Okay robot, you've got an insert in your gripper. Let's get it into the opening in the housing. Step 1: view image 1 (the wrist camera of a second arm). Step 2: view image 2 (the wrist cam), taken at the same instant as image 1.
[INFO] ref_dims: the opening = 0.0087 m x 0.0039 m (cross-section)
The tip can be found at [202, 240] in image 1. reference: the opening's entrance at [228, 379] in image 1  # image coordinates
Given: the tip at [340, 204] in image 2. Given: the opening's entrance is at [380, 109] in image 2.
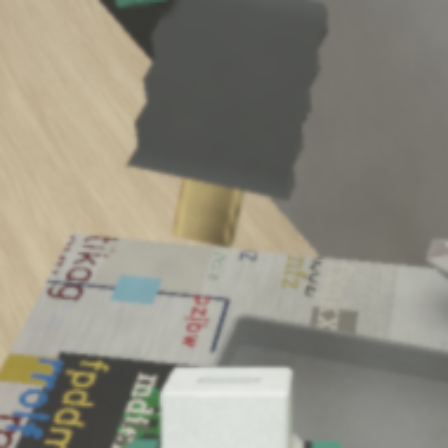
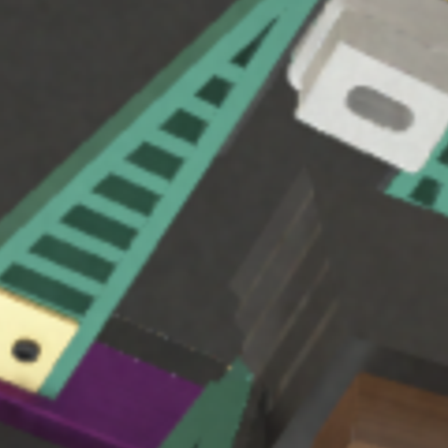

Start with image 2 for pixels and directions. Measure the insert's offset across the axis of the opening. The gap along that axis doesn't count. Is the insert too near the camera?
No
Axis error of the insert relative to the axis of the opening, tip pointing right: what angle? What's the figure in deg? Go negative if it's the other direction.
-11
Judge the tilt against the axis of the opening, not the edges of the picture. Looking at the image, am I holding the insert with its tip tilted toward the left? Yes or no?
Yes
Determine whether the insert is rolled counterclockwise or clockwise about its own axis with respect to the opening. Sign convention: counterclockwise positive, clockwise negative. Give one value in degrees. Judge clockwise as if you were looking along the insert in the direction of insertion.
-1
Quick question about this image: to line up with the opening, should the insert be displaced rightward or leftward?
It should be displaced rightward.
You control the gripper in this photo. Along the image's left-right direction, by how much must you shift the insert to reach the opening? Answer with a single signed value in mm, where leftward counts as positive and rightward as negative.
-4 mm
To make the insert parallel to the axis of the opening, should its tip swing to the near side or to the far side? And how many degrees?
far side, 6 degrees
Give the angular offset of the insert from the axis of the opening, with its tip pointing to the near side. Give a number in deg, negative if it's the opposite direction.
6
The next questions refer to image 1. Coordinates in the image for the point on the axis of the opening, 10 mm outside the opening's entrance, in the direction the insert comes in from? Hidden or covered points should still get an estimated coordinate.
[228, 306]
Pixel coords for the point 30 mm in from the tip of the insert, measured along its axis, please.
[249, 13]
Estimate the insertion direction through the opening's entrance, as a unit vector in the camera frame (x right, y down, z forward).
[0.00, 1.00, 0.09]
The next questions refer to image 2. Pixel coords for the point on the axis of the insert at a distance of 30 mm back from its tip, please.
[390, 400]
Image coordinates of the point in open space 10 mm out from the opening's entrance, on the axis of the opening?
[379, 150]
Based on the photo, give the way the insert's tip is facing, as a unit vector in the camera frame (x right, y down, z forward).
[-0.25, -0.45, 0.85]
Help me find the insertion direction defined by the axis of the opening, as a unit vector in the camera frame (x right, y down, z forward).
[-0.08, -0.36, 0.93]
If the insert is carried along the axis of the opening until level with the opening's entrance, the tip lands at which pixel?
[345, 118]
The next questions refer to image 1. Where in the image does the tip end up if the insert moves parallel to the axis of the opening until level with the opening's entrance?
[203, 386]
